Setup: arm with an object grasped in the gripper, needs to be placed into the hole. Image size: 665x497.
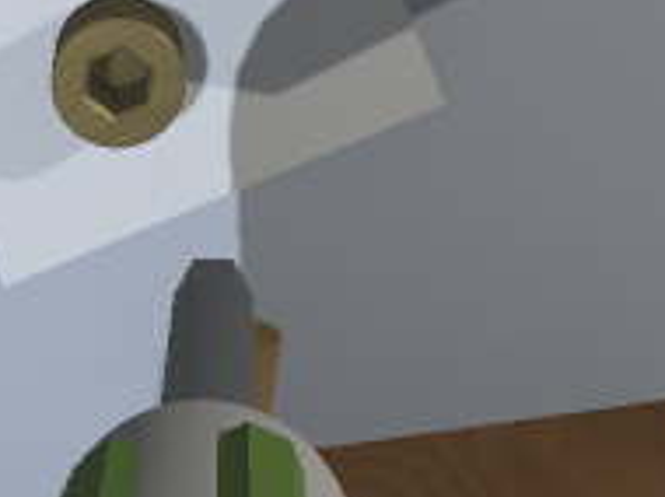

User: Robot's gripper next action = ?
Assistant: Tilt the object's tail end 3° to the right and 11° away from the viewer, pivoting on its tip. Turn it 23° anticlockwise, as seen from its tail end. Shift the object 11.7 mm to the left and 9.7 mm toward the viewer. Then push it straight in.
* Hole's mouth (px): (118, 83)
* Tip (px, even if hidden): (213, 293)
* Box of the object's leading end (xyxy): [181, 263, 245, 324]
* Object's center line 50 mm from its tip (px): (206, 457)
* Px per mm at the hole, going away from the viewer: 6.4
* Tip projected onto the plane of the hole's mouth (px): (197, 141)
